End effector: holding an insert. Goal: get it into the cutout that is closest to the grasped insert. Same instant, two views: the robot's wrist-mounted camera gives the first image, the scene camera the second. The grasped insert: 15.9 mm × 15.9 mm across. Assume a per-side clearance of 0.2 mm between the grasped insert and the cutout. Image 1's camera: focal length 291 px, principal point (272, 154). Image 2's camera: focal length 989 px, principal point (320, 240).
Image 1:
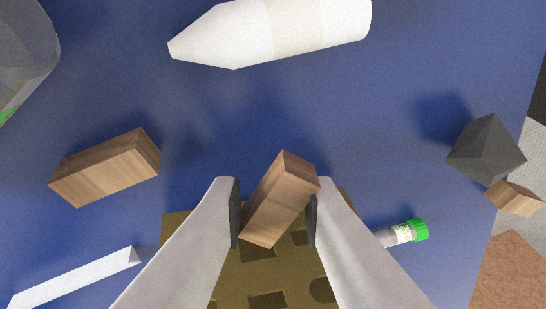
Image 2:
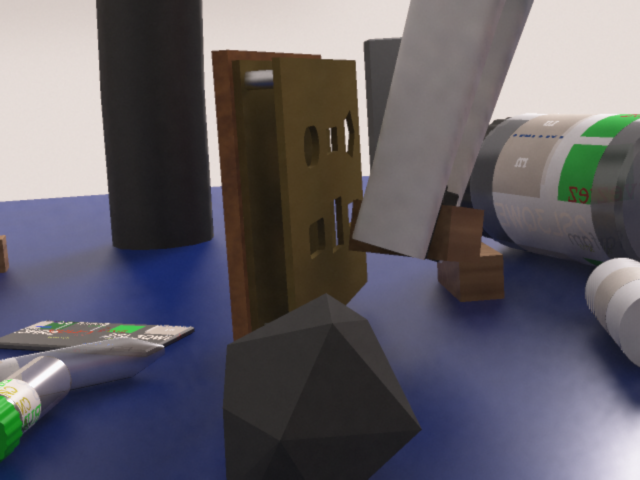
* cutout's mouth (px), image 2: (337, 224)
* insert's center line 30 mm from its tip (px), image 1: (289, 182)
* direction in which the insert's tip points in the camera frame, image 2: [-0.71, -0.07, 0.70]
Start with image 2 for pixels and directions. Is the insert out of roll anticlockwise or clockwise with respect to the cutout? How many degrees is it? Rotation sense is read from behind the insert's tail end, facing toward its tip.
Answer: clockwise, 12.1°
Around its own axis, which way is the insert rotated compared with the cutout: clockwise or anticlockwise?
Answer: clockwise
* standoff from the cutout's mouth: 9.8 mm
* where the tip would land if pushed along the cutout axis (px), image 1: (255, 242)
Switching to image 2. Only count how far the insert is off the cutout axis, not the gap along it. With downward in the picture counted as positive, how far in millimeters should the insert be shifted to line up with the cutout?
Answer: -1.1 mm
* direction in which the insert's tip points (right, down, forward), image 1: [-0.50, 0.75, 0.44]
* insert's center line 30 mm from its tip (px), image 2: (442, 233)
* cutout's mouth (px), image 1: (256, 244)
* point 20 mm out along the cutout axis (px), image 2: (398, 222)
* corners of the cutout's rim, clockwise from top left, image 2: (330, 202), (341, 195), (343, 244), (333, 253)
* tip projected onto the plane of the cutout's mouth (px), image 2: (337, 227)
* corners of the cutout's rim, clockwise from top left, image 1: (236, 233), (269, 227), (276, 256), (240, 263)
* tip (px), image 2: (367, 226)
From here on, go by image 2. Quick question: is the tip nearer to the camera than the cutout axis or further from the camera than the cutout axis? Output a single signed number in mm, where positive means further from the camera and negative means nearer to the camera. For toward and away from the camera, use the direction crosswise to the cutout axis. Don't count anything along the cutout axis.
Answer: +0.4
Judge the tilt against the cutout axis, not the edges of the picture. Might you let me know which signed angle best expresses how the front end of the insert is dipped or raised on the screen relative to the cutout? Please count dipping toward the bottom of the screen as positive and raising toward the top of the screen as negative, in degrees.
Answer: -4.7°
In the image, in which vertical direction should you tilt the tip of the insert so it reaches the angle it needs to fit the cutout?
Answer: Down
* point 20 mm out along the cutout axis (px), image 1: (254, 216)
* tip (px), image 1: (254, 229)
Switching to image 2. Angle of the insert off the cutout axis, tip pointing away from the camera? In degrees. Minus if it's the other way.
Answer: +30.7
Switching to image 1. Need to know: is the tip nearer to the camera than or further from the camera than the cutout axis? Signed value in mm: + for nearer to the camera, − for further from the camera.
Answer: -1.1
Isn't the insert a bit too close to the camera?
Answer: No
